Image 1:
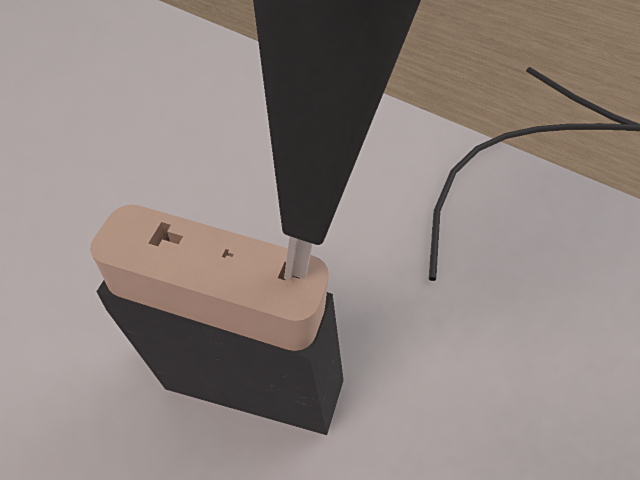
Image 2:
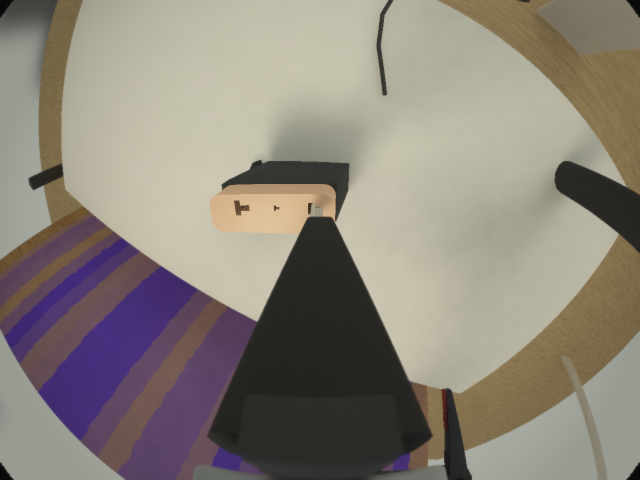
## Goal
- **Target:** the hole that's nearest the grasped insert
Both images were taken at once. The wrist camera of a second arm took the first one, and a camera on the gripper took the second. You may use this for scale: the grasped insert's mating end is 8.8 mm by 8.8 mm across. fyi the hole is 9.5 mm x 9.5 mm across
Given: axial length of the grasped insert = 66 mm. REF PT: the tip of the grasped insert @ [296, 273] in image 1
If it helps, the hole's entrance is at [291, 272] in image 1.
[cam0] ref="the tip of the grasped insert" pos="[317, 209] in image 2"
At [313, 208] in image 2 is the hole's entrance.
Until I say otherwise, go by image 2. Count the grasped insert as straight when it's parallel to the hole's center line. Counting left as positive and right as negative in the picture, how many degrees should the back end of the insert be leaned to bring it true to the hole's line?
4°
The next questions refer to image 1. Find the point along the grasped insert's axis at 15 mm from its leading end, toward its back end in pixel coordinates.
[299, 255]
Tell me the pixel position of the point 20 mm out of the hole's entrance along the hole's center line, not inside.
[291, 247]
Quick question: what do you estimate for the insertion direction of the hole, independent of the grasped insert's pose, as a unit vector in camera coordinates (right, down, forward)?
[-0.05, 0.59, 0.81]
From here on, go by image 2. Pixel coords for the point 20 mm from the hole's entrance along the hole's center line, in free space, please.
[311, 218]
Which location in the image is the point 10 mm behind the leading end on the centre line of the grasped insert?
[317, 214]
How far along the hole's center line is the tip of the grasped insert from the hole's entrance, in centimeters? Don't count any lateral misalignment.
0.05 cm
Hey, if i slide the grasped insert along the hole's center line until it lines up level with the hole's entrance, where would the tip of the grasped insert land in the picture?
[317, 209]
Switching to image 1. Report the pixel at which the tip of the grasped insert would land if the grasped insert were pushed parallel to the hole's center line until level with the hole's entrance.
[296, 274]
